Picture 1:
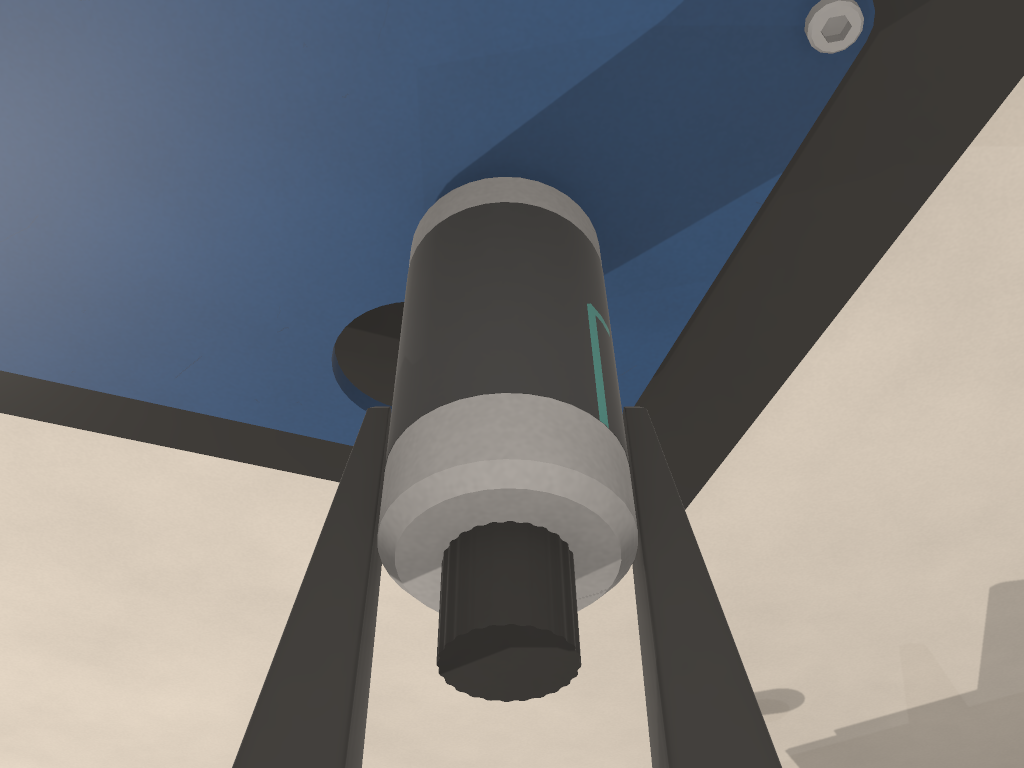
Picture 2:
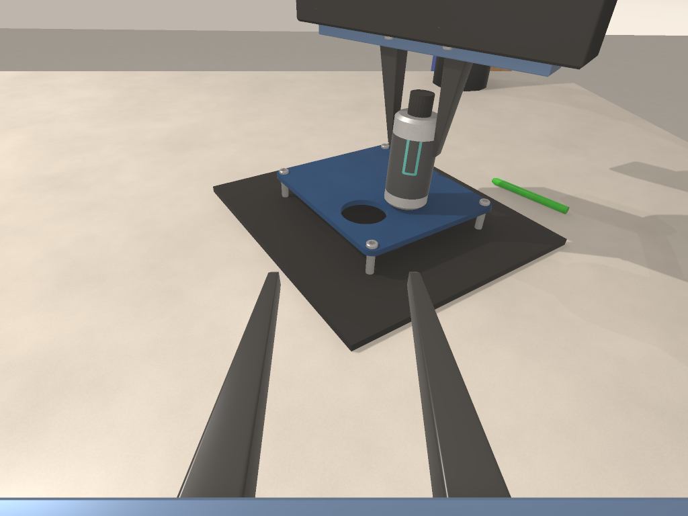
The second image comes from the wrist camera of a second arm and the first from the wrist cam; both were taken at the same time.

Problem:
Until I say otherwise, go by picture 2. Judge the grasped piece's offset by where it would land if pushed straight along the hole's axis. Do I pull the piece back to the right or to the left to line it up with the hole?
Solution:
left
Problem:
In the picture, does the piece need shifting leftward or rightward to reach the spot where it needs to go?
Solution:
It needs shifting leftward.
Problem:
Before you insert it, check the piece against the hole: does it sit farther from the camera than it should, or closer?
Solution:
Farther
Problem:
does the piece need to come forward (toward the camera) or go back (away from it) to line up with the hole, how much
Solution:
forward, 15.1 mm
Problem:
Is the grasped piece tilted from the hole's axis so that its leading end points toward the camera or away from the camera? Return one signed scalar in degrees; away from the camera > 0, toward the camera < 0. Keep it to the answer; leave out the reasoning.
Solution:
-2.2
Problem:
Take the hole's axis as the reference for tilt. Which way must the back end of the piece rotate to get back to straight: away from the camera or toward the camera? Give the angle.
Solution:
Toward the camera, 2.2°
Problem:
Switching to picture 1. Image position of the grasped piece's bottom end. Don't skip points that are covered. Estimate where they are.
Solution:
[505, 251]
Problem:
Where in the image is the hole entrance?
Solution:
[420, 368]
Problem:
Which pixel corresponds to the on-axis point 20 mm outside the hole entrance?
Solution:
[411, 458]
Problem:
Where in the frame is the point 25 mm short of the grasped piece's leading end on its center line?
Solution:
[506, 362]
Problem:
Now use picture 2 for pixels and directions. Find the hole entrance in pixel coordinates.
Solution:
[363, 211]
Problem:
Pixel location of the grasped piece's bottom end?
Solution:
[404, 201]
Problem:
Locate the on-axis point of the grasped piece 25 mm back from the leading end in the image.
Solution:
[410, 165]
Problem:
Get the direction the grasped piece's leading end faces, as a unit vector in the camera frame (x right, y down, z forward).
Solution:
[-0.06, 0.82, 0.57]
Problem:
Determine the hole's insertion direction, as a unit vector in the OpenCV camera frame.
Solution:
[-0.03, 0.80, 0.60]
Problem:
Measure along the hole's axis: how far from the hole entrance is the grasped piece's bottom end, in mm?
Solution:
1.6 mm
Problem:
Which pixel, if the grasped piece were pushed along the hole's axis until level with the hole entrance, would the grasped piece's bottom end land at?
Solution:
[404, 203]
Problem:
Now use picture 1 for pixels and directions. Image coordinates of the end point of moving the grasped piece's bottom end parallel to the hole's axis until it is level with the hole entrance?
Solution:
[505, 245]
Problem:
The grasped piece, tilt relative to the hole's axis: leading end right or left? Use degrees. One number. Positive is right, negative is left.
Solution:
-0.2
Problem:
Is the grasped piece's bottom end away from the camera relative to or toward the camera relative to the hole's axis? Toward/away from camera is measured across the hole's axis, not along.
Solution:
Toward
